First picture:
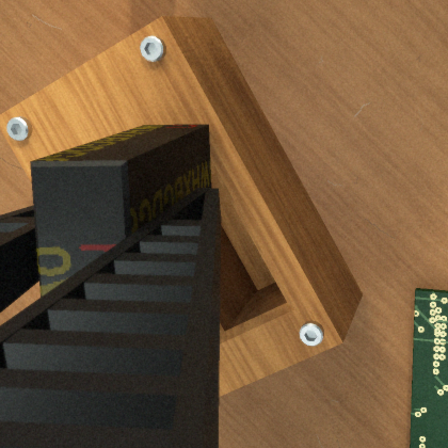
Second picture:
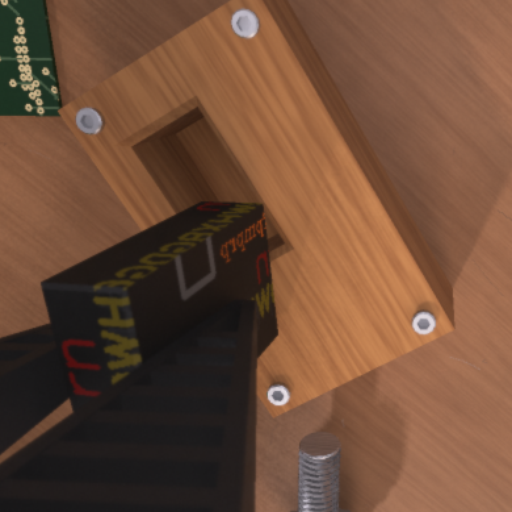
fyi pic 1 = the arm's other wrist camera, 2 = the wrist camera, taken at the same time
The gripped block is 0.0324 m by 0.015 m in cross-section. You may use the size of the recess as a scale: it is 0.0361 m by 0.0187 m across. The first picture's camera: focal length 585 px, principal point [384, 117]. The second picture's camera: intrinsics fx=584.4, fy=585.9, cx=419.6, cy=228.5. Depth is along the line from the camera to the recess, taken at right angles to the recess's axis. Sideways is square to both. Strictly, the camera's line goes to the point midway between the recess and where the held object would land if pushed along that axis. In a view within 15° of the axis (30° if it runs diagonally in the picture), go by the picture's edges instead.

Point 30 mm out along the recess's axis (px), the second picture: [142, 236]
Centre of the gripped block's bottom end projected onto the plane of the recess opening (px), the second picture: [245, 265]
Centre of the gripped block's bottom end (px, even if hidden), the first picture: [180, 192]
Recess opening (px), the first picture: [216, 256]
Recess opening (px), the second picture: [206, 198]

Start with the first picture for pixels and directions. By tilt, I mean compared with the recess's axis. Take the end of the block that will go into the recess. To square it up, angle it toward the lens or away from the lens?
Toward the lens
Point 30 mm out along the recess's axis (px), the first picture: [150, 316]
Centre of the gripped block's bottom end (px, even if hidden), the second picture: [242, 268]
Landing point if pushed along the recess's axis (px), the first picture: [184, 189]

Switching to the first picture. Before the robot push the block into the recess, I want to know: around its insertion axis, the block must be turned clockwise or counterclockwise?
Counterclockwise

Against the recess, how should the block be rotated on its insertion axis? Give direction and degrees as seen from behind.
Anticlockwise 28°
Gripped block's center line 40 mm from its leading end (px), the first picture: [103, 248]

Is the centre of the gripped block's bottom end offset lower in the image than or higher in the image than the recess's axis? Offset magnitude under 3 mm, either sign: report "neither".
Higher

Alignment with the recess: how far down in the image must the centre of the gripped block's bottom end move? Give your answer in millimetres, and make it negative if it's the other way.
17.5
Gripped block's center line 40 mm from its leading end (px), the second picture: [129, 358]
